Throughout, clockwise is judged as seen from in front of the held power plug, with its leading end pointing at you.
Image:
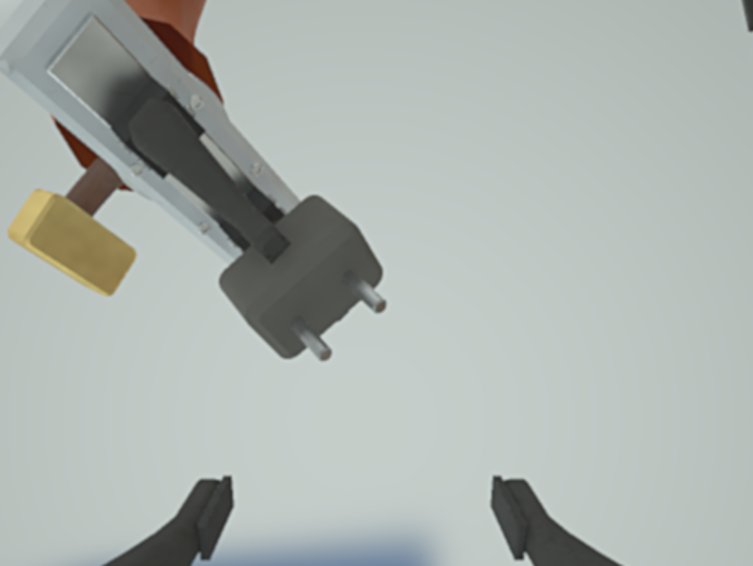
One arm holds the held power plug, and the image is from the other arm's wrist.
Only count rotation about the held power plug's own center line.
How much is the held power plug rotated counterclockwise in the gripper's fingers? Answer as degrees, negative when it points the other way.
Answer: -7
